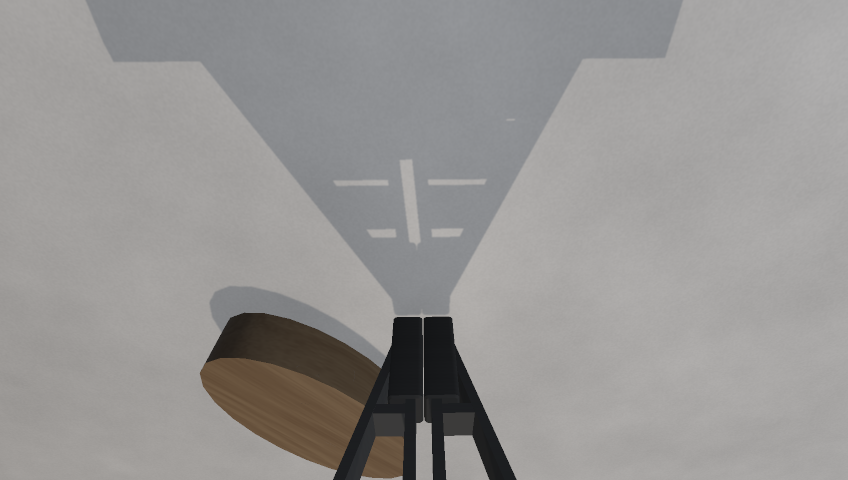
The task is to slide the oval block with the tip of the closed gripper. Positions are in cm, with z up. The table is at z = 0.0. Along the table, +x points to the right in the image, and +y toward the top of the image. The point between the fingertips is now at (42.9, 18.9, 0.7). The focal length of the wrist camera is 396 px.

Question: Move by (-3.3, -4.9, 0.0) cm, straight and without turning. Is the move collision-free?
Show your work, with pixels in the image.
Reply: Path of the gripper's tip: (423, 329) to (331, 423)
Height above the table: 0.7 cm to 0.7 cm
After 1.8 cm, a finger hits the oval block at (356, 401).
Answer: No.
